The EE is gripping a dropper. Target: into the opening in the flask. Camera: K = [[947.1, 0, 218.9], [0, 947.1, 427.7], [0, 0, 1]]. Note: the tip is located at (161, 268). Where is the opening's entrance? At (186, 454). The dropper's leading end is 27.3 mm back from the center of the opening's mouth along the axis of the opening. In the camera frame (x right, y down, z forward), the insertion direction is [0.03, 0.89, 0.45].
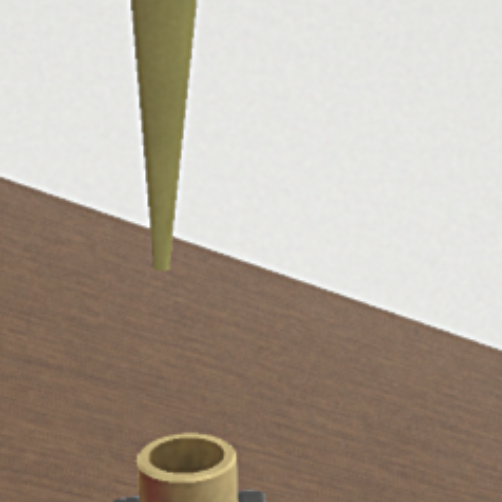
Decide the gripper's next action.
Swing the dropper's rear end 4° left, pivoting on its tip. Shift the dropper 1.9 mm right and 0.6 mm closer to the camera. Then slide it straight in.

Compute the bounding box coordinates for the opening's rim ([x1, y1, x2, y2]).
[148, 437, 224, 473]

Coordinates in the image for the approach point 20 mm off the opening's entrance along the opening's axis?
(179, 322)

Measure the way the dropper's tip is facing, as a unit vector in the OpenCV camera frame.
[-0.03, 0.91, 0.42]

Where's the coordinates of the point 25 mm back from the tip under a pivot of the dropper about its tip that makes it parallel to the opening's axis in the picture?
(149, 64)

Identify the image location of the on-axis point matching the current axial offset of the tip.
(176, 269)

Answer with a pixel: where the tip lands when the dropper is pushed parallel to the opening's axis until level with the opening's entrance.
(172, 453)

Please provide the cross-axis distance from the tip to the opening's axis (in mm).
2.0 mm
